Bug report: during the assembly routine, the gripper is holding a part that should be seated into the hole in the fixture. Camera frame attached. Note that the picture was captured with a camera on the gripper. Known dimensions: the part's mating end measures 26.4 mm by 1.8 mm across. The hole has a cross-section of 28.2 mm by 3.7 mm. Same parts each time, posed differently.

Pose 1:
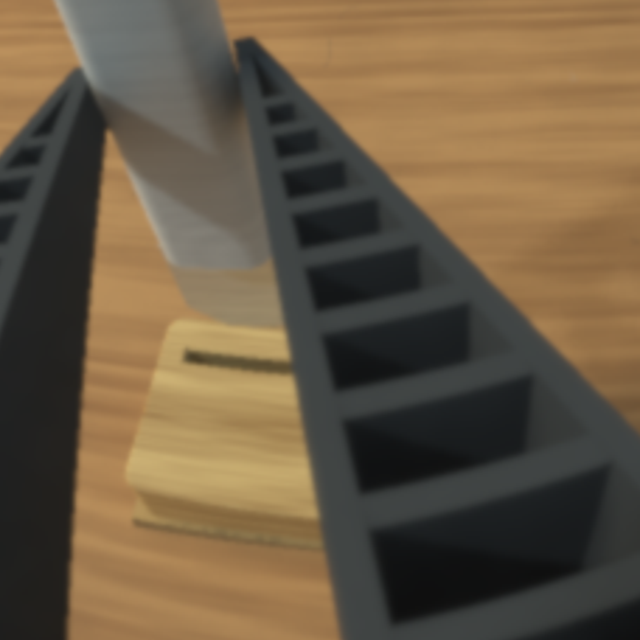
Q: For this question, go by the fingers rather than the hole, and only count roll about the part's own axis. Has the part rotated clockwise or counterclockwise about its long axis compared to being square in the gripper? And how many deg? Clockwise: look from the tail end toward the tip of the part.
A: Clockwise, 17°
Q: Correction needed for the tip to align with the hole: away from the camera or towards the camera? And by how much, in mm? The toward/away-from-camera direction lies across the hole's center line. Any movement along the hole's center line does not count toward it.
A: Away, 2 mm
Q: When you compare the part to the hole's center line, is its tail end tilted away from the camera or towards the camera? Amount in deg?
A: Away, 2°
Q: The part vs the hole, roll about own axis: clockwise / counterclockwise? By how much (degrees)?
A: Counterclockwise, 1°
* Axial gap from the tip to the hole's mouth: 20 mm

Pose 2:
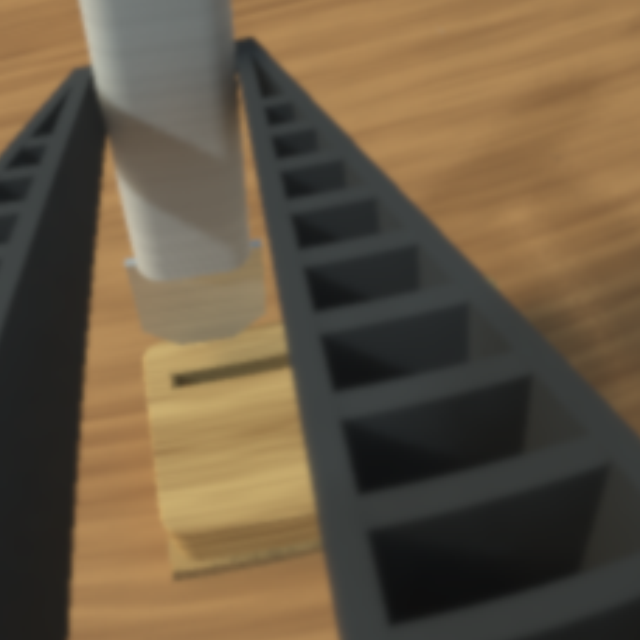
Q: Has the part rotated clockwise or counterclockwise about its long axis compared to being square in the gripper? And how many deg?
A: Counterclockwise, 3°
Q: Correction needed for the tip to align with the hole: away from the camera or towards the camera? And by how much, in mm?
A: Towards, 5 mm
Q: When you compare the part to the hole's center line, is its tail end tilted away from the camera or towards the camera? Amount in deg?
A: Away, 1°
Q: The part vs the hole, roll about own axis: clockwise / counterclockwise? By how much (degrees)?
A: 0°
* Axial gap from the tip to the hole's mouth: 7 mm

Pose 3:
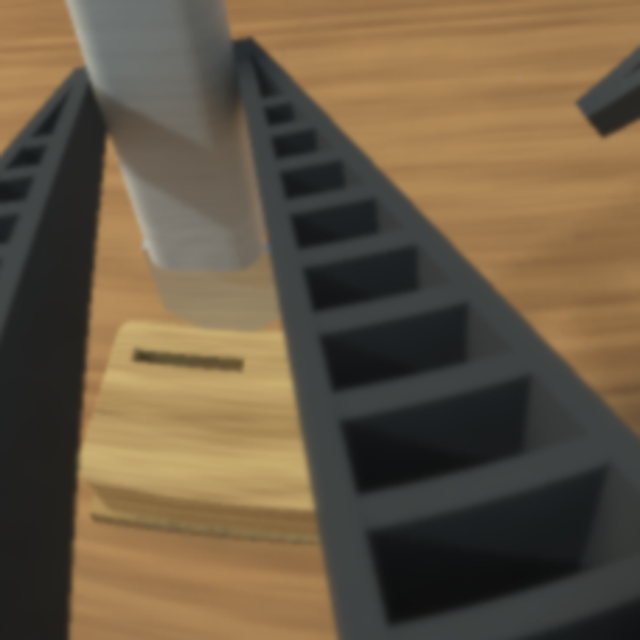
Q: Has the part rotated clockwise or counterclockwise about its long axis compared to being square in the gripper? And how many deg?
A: Clockwise, 13°
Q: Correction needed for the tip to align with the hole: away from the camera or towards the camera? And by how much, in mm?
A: Away, 10 mm
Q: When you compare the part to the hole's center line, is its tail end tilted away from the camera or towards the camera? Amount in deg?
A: 0°
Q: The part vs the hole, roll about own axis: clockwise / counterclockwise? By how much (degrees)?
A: Counterclockwise, 2°
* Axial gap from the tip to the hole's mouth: 24 mm

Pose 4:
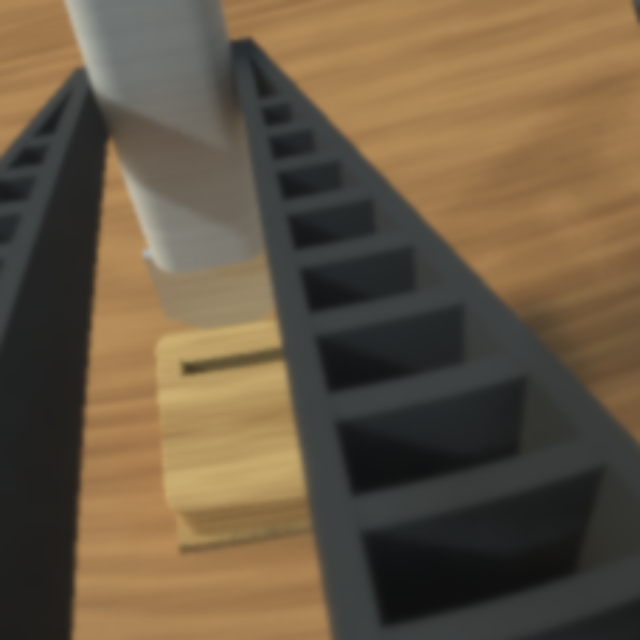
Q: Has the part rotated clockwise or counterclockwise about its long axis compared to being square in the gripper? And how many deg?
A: 0°
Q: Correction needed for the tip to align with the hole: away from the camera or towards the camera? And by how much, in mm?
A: 0 mm
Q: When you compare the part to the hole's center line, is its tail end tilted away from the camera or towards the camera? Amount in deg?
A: 0°
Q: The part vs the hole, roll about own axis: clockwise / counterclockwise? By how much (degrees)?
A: 0°
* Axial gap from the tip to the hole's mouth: 17 mm

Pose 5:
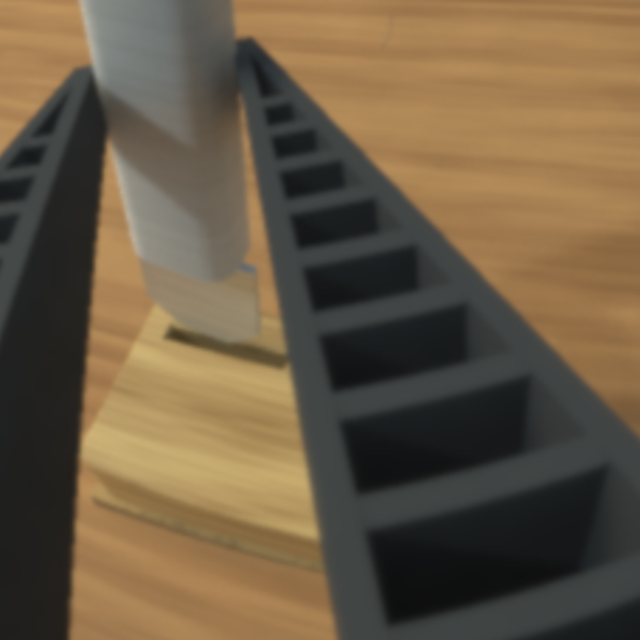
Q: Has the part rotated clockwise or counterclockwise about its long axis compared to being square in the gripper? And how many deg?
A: Clockwise, 32°
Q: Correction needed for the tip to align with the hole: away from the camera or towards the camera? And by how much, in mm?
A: Towards, 3 mm
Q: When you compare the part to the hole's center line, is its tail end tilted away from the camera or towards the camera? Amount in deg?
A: Away, 1°
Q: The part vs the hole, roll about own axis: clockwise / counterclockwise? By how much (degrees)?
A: Clockwise, 5°
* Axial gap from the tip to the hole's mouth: 3 mm

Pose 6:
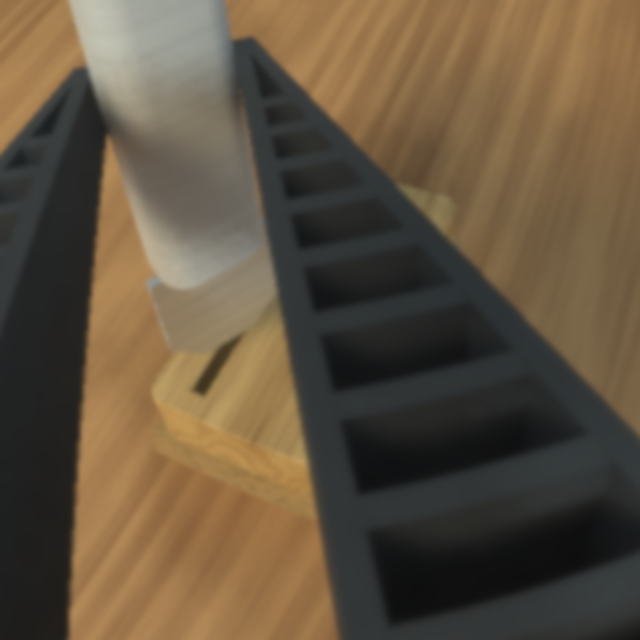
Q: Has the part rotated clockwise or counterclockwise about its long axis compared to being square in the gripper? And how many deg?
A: Counterclockwise, 27°
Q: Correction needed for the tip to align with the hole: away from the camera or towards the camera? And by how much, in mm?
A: Away, 7 mm
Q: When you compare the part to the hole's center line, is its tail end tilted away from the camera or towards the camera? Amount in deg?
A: Away, 2°
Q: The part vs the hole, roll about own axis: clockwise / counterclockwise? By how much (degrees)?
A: Clockwise, 29°
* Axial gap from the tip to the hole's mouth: 14 mm

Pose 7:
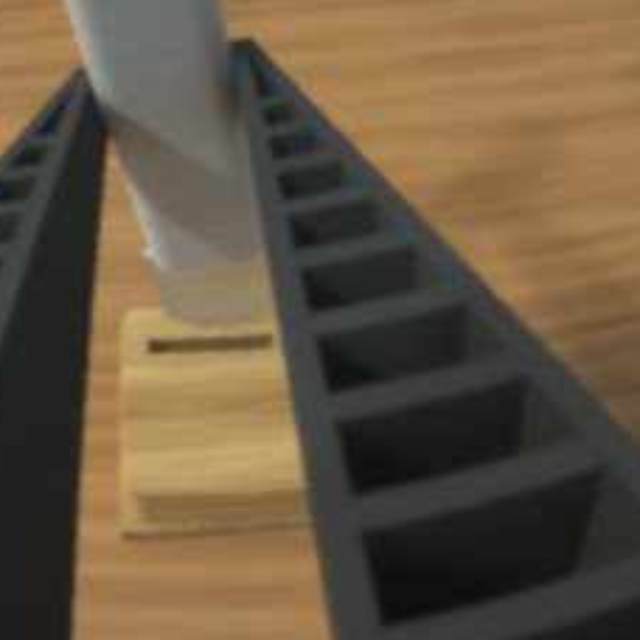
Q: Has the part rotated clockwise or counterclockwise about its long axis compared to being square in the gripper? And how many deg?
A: 0°
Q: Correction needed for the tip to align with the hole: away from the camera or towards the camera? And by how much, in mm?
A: Towards, 1 mm
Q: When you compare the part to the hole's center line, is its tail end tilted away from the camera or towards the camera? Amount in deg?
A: Towards, 1°
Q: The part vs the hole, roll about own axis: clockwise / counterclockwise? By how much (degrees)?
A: Counterclockwise, 2°
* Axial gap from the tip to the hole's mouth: 7 mm

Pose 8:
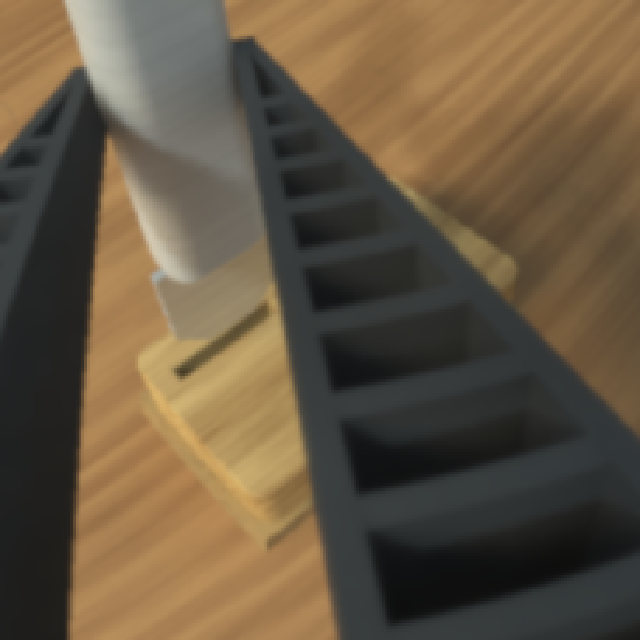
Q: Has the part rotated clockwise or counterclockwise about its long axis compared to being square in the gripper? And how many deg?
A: Counterclockwise, 29°
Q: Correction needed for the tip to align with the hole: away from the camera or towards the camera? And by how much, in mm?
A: Away, 3 mm
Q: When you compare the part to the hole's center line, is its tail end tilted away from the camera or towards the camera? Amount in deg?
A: 0°
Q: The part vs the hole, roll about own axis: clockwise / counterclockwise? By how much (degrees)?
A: Clockwise, 3°
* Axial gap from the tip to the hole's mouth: 10 mm
